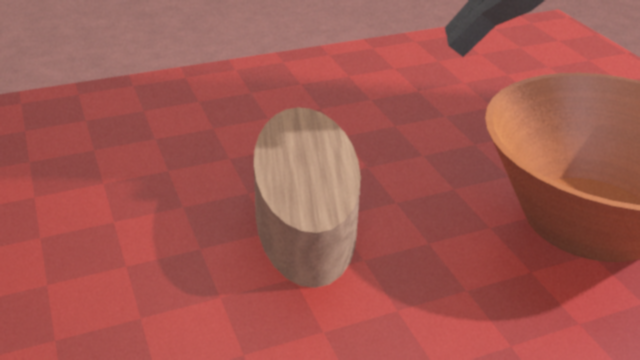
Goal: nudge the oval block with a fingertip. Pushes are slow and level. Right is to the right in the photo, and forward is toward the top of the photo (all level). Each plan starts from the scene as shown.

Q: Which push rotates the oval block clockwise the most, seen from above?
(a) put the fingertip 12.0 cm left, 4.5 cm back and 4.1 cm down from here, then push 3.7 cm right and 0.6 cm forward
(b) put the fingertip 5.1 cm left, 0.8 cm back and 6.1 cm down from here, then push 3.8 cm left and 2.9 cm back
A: (a)
